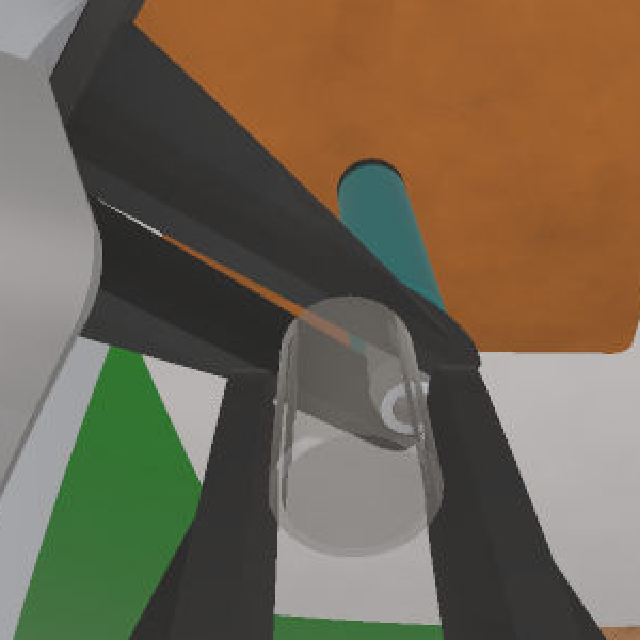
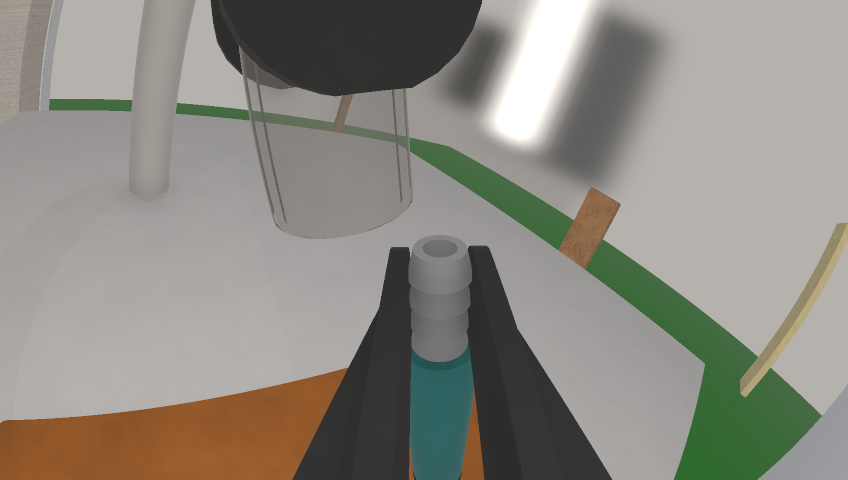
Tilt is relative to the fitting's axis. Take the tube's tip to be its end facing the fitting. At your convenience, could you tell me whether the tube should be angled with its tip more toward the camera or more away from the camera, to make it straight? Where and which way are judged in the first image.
Toward

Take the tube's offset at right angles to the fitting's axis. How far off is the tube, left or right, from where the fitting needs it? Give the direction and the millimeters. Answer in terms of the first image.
9.0 mm left

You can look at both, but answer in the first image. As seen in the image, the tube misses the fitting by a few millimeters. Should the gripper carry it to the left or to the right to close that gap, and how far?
To the right, 9.0 mm

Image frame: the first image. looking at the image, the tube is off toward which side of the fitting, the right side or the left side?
the left side

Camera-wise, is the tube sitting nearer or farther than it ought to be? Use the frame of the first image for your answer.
nearer
